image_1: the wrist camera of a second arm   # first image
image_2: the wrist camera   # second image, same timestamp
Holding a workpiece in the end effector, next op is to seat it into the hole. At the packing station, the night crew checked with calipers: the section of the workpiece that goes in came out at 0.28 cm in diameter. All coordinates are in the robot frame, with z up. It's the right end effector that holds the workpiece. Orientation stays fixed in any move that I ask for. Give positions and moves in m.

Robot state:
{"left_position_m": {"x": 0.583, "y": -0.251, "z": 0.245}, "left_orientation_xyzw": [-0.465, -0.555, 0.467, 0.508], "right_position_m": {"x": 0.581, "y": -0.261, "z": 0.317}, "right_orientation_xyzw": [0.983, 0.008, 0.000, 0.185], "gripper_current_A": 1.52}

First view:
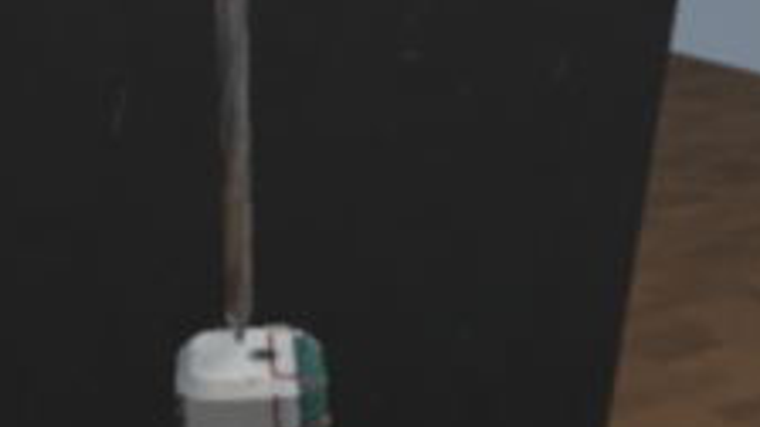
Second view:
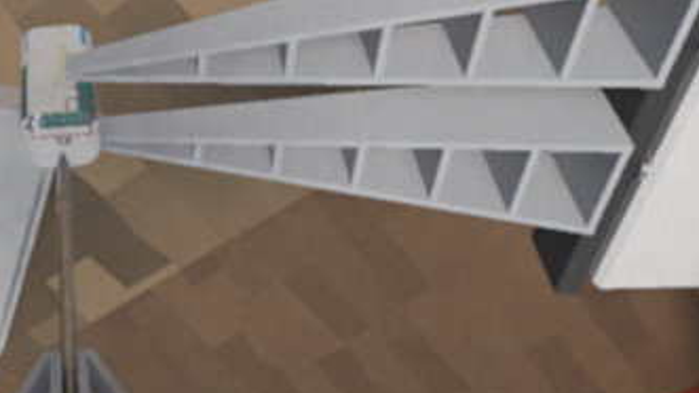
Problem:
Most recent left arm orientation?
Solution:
[-0.465, -0.555, 0.467, 0.508]
